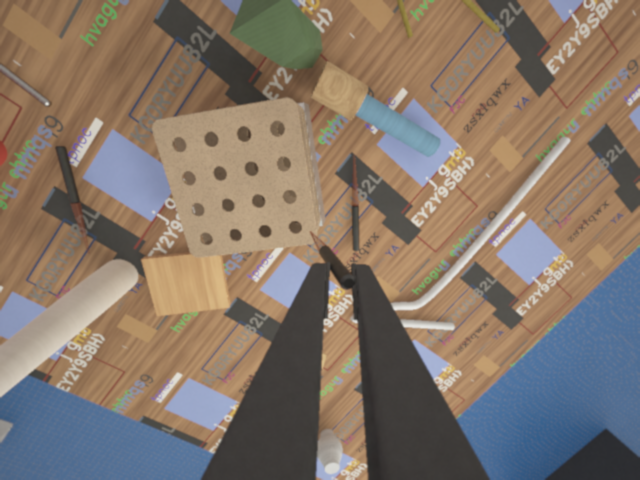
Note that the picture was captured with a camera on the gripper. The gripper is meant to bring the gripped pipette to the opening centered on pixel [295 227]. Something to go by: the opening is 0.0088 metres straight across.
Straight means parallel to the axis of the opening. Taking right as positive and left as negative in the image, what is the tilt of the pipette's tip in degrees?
-12.6°

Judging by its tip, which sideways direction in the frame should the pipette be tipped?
Right

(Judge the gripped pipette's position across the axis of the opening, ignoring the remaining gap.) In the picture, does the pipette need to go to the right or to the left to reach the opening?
It needs to go to the left.

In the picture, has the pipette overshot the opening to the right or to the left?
It has overshot to the right.

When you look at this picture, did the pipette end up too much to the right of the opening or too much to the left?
right

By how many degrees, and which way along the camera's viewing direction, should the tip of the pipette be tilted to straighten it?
8.5° toward the camera

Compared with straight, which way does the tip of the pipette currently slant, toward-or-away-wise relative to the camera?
Away from the camera
